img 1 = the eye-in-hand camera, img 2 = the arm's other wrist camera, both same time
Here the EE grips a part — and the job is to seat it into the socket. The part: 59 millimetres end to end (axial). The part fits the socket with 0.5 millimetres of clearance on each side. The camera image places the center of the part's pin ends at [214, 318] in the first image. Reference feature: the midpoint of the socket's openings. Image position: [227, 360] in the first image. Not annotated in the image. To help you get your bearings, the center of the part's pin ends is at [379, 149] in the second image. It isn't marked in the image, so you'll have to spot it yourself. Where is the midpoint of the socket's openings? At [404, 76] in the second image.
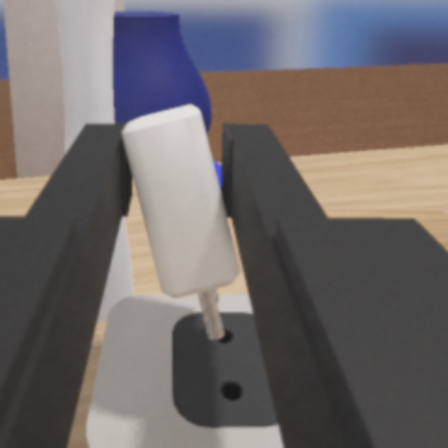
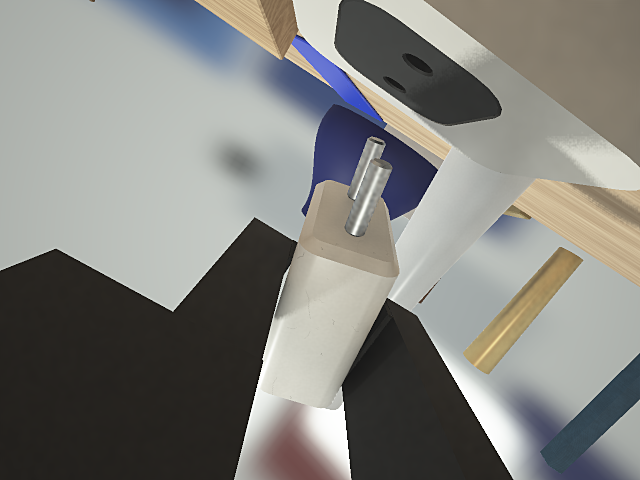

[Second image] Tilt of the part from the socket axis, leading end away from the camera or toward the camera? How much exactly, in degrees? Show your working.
If it were straight, the part would be seen about 85° from end-on
It's seen about 102° from end-on
Its back end leans 102 - 85 = 17° away from the camera, so its leading end points toward the camera
=> 17° toward
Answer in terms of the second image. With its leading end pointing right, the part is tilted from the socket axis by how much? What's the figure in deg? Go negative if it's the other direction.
-13
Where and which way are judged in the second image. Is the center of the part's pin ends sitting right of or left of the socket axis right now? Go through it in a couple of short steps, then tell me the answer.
Leading end at [379, 149], socket at [404, 76]
Gap along the axis ≈ 13.7 mm
Pushed straight in, it lands at [420, 88]
Its miss has a component of 19.5 px right
Scale that way ≈ 5.12 px/mm
Offset = 19.5 / 5.12 = 3.8 mm
=> right
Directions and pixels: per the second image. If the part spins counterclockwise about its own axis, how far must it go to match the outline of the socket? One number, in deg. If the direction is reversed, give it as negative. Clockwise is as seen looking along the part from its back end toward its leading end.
1
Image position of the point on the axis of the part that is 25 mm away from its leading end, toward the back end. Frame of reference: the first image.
[192, 231]
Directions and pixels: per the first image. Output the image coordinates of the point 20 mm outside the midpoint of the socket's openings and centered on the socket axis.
[229, 300]
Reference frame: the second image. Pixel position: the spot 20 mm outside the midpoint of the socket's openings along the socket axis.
[347, 165]
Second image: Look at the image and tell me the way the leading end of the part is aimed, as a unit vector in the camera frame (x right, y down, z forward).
[0.29, -0.82, -0.49]
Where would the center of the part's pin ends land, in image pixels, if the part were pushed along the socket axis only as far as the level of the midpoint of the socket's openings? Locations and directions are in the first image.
[213, 359]
